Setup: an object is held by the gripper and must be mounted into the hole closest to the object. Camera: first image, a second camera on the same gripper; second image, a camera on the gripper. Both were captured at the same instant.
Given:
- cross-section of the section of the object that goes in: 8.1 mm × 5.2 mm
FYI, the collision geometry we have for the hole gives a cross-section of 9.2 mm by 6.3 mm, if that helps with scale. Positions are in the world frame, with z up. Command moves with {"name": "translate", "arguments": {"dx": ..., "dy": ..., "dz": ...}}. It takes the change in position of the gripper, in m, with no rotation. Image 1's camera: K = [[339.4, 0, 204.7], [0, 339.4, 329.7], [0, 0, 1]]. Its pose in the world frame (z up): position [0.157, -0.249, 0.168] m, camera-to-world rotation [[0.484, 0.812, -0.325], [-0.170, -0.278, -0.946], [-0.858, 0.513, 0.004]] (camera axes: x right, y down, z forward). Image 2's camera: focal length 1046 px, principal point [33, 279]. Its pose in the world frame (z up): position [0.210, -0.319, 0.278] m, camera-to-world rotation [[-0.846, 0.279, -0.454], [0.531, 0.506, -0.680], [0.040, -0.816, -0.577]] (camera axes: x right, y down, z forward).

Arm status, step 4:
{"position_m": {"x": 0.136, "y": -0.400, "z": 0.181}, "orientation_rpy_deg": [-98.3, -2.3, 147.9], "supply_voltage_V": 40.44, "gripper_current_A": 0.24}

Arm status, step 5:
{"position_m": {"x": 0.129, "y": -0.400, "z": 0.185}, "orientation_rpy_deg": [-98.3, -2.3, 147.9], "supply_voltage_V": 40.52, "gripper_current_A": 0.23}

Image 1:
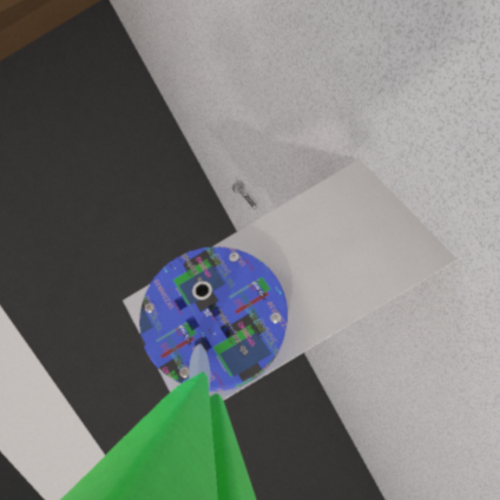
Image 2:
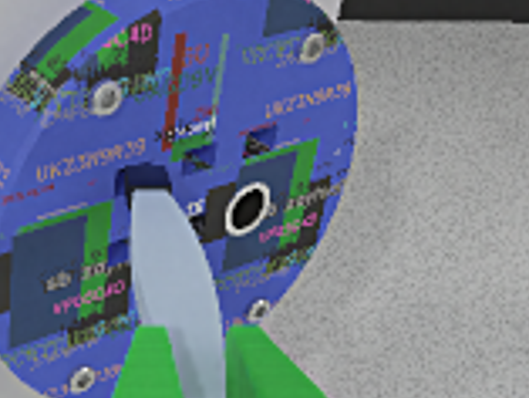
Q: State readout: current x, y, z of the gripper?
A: {"x": 0.129, "y": -0.400, "z": 0.185}

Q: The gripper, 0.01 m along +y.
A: {"name": "translate", "arguments": {"dx": 0.000, "dy": 0.010, "dz": 0.000}}

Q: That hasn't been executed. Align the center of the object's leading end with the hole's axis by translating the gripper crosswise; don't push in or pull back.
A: {"name": "translate", "arguments": {"dx": 0.001, "dy": 0.000, "dz": -0.002}}

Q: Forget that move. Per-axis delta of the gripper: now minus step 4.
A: {"x": -0.007, "y": 0.000, "z": 0.004}
